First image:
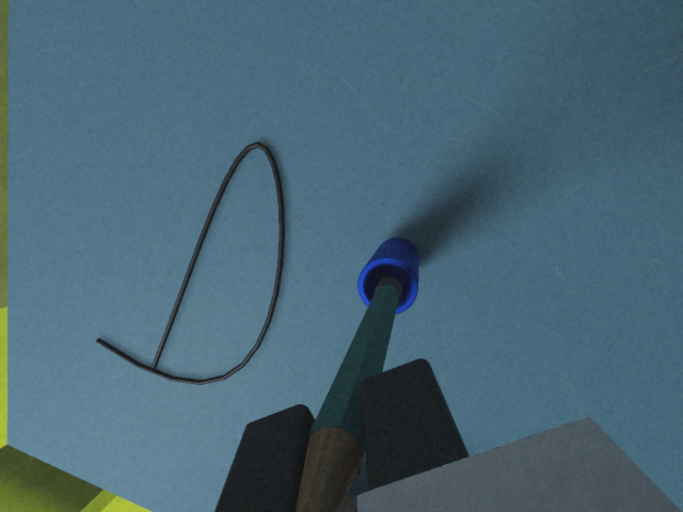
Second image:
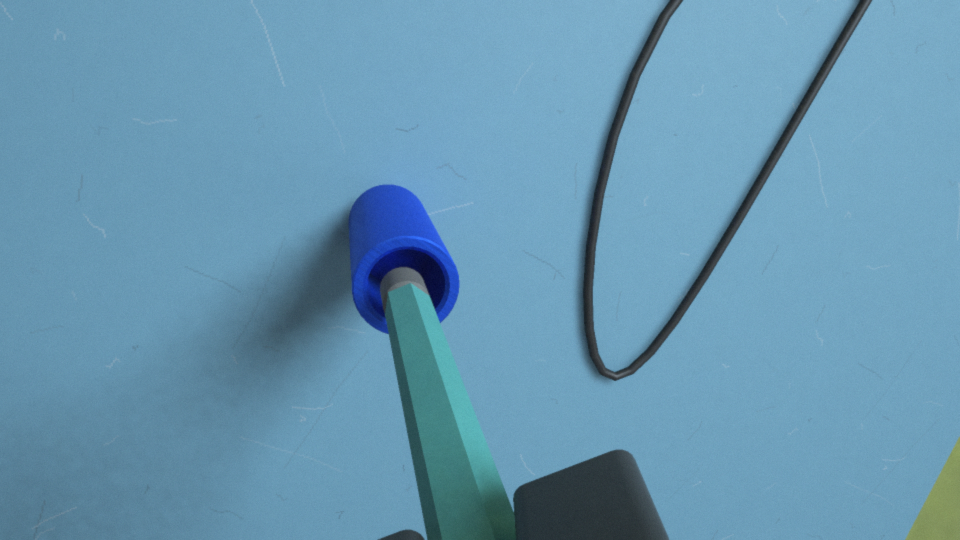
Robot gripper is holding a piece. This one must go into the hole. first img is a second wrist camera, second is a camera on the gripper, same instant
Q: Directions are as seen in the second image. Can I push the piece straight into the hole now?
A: Yes. It's lined up and straight, so slide it straight in.
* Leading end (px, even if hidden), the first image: (389, 288)
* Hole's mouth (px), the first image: (387, 286)
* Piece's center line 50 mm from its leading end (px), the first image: (371, 344)
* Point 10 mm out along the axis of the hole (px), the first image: (384, 294)
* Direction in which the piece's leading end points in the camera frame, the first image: [0.23, -0.19, 0.96]
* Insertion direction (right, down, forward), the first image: [0.22, -0.18, 0.96]
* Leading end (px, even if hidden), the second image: (401, 286)
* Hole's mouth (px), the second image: (406, 288)
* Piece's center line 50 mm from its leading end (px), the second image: (437, 410)
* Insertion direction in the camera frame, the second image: [-0.21, -0.33, 0.92]
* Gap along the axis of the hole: 0.2 mm
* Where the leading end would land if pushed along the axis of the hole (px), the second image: (401, 286)
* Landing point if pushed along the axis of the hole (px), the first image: (390, 288)
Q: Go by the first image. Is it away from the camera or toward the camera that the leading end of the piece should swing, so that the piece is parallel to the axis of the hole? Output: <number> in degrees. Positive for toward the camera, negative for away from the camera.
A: 0
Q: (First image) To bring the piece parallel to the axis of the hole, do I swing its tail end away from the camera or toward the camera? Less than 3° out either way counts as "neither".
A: neither
